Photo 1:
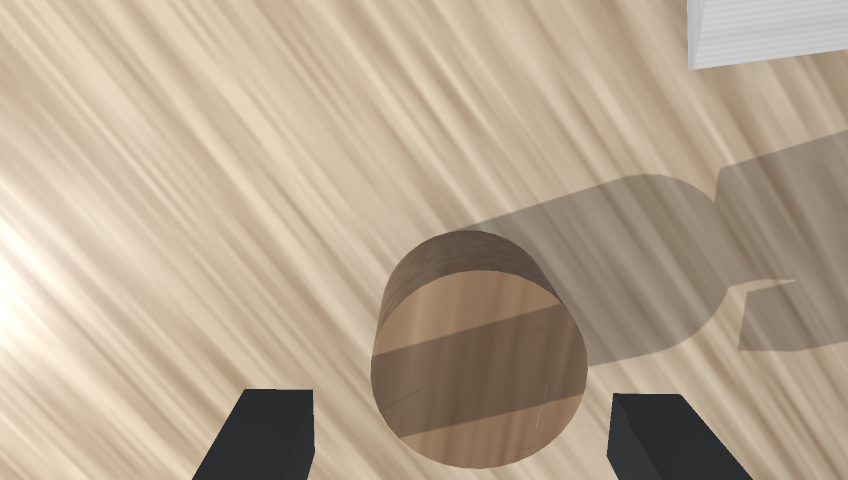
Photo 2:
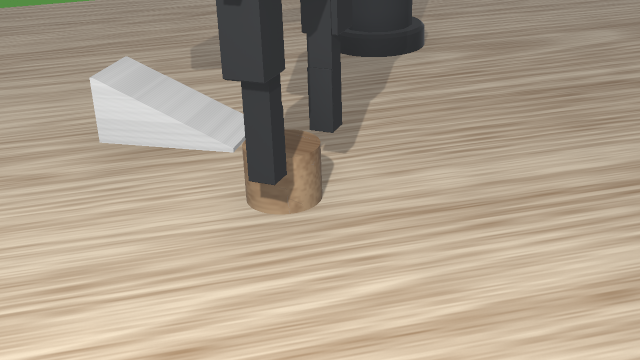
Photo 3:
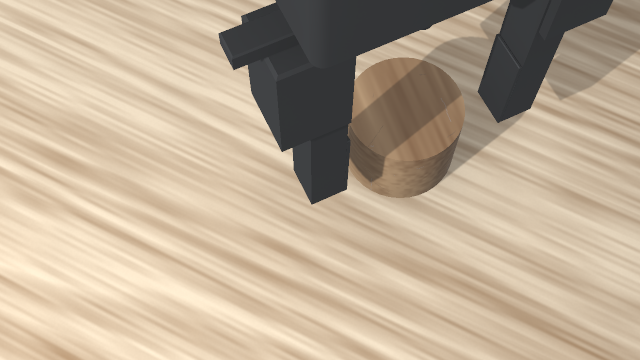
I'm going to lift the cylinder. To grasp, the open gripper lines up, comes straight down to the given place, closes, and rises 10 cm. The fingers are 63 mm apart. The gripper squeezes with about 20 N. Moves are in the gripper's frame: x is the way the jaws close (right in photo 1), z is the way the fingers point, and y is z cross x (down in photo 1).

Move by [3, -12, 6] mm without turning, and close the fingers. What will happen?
It's held firmly, and lifts cleanly.

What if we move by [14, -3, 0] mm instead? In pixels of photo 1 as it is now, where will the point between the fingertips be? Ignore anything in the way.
[530, 412]
